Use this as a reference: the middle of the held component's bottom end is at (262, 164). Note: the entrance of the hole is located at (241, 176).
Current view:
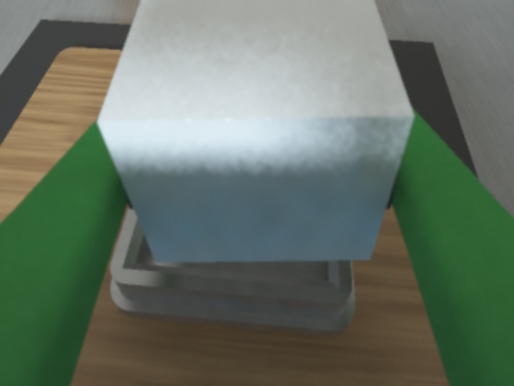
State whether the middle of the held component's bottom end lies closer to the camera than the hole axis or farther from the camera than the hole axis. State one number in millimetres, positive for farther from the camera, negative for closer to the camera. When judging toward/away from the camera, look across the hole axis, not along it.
-6
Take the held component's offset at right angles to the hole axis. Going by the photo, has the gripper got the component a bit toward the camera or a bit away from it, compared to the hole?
A bit toward the camera, 6 mm.
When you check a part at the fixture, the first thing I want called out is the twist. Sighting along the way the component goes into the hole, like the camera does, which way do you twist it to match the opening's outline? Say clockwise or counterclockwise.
clockwise
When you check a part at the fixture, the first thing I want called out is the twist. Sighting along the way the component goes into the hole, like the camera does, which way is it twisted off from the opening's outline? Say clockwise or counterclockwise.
counterclockwise
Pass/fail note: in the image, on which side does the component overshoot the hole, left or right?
Right
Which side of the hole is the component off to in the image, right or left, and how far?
Right, 5 mm
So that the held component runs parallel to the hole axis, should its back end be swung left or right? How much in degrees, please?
Right, 2°
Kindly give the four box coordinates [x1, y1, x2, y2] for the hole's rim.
[133, 104, 329, 277]
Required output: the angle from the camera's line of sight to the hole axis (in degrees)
30°
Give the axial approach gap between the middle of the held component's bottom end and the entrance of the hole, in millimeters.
15 mm
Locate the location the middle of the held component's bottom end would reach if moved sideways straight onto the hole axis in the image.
(240, 143)
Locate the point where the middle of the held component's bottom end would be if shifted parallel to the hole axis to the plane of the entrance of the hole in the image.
(261, 198)
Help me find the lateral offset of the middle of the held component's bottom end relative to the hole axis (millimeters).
8 mm
